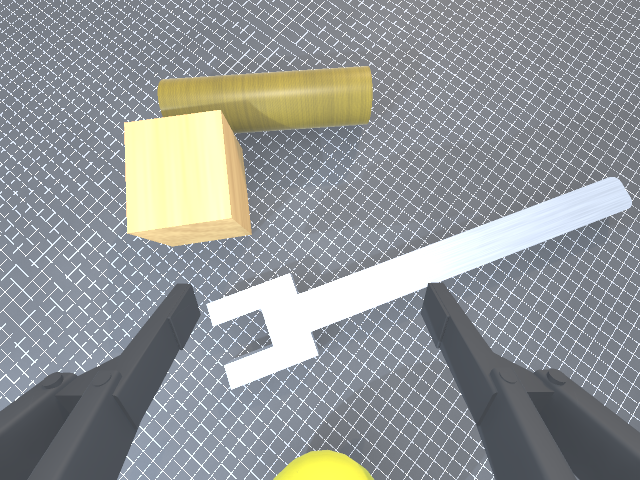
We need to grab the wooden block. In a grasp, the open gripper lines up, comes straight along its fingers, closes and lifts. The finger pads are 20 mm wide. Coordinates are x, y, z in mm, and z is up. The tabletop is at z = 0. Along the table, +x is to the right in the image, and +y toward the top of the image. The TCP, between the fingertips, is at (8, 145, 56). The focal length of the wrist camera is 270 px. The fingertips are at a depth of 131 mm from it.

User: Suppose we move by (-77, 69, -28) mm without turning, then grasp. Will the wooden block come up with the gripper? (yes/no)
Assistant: yes

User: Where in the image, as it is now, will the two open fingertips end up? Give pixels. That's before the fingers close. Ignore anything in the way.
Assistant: (102, 186) and (277, 186)

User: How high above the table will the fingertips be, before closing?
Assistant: 28 mm
